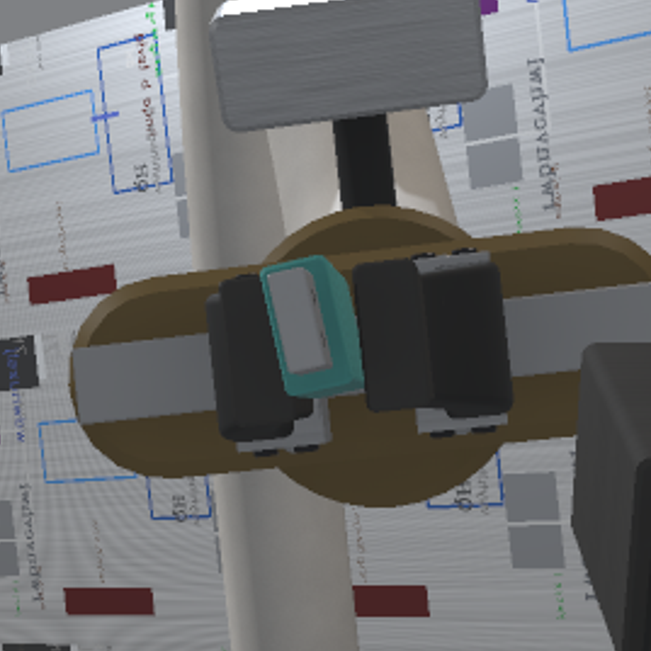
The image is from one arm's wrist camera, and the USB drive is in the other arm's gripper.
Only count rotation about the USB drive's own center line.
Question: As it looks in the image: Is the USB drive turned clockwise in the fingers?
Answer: no
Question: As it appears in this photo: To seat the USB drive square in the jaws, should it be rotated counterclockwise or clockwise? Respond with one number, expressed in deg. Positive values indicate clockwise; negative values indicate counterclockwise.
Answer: 6
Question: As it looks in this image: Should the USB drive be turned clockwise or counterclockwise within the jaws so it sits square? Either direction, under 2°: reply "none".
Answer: clockwise
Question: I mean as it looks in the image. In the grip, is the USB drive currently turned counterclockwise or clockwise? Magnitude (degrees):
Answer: counterclockwise, 6°
